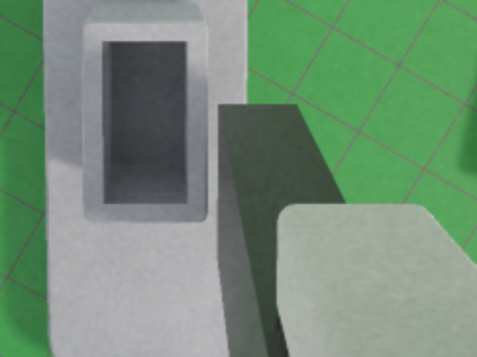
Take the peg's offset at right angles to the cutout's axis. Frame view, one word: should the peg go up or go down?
up
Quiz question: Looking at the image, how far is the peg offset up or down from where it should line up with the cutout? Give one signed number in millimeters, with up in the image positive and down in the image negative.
-8 mm
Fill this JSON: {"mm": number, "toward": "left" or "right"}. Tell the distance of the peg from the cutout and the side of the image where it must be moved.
{"mm": 16, "toward": "left"}
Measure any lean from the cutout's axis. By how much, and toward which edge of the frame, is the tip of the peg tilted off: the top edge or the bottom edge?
3° toward the top edge
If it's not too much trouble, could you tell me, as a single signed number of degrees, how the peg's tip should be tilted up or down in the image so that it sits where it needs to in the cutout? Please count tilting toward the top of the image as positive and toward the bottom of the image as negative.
-3°
